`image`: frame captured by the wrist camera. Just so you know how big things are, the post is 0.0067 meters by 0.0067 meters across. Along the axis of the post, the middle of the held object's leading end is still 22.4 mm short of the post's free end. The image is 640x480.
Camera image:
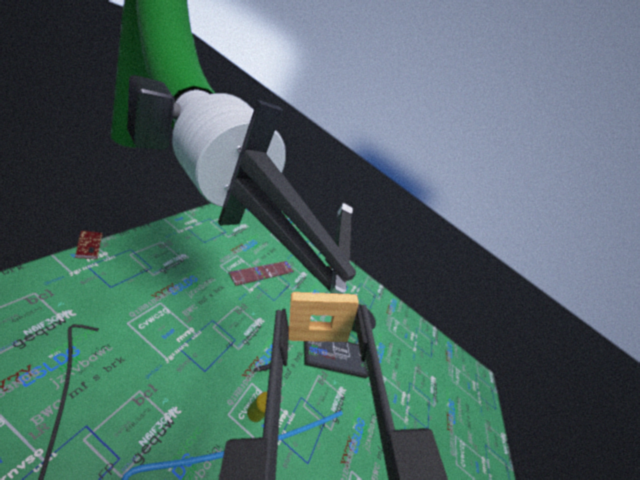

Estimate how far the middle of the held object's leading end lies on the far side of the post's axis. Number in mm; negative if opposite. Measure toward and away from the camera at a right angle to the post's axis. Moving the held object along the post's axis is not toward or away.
-4.6

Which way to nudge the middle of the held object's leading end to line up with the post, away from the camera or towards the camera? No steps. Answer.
Away

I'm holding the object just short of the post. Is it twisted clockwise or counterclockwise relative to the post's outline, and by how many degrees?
Counterclockwise, 21 degrees.

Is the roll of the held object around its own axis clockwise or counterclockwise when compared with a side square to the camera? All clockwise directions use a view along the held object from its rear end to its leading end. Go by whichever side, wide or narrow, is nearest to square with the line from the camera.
Clockwise

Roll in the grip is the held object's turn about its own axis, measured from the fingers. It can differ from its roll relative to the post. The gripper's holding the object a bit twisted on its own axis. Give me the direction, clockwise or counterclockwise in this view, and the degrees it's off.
Clockwise, 8°

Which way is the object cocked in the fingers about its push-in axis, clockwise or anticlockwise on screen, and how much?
clockwise, 8°

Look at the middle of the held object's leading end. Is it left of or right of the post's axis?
Left

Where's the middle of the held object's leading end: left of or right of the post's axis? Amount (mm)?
Left, 7.6 mm

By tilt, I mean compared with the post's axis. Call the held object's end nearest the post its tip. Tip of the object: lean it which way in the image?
Right

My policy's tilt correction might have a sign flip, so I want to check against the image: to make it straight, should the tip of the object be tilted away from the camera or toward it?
The tip should be tilted away from the camera.

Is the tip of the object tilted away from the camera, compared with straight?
No
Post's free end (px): (337, 293)
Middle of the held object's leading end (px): (321, 314)
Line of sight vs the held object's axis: 51 deg
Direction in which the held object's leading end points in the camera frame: [-0.03, -0.61, 0.79]
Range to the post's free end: 15.9 cm
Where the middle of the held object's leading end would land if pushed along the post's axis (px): (325, 285)
